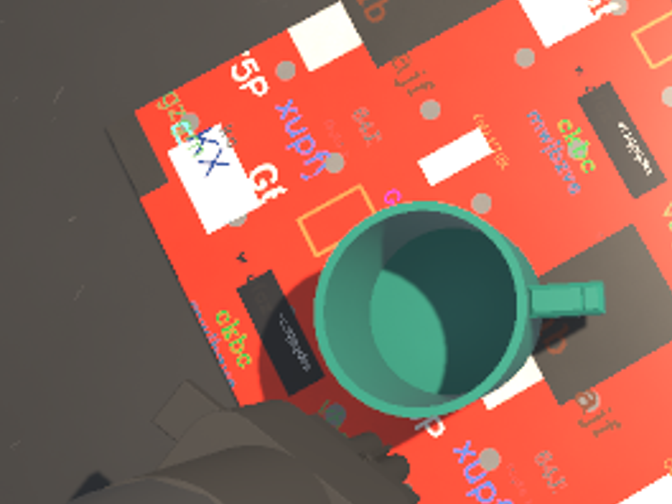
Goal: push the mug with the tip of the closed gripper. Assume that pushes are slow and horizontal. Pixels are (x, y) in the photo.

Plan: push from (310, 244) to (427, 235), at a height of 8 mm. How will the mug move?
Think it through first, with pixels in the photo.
In the photo, it goes mostly right.
The center of mass is at (455, 308). Projected to the push's height, it's at (464, 309).
The push's line passes above the center of mass.
Pushing right, above the center of mass, turns it clockwise.
Answer: It slides, and turns clockwise by about 30° (seen from above).
